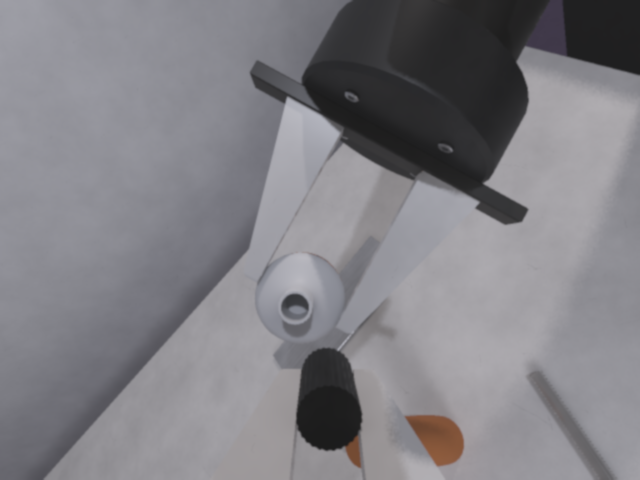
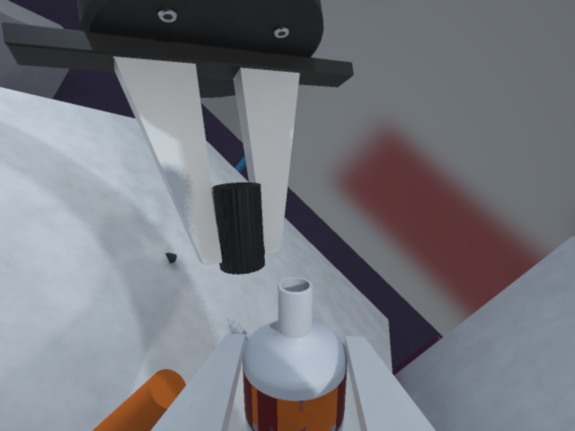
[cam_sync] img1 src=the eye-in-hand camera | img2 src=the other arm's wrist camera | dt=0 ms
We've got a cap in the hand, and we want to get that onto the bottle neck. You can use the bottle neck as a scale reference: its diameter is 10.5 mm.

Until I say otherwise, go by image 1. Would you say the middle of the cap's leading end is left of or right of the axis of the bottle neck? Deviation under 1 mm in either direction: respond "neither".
Right

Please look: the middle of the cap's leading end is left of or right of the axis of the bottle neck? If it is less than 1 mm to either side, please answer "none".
Right

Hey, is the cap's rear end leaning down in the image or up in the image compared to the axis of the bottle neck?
Down

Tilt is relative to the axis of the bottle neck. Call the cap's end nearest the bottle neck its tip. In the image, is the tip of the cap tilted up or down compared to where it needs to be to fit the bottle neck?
up

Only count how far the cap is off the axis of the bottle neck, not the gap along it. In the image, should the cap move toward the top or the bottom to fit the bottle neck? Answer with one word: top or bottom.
top
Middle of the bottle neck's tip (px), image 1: (295, 307)
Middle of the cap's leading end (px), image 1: (326, 372)
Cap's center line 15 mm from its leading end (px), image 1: (327, 394)
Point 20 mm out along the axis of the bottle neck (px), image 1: (288, 319)
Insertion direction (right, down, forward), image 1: [0.01, 0.03, 1.00]
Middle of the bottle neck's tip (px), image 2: (295, 284)
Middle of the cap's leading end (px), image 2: (242, 265)
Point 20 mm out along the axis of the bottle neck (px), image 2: (295, 221)
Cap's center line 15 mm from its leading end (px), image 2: (239, 222)
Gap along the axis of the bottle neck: 0.6 mm
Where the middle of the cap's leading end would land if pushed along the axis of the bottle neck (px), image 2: (242, 267)
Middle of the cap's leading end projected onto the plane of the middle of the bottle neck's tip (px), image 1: (326, 371)
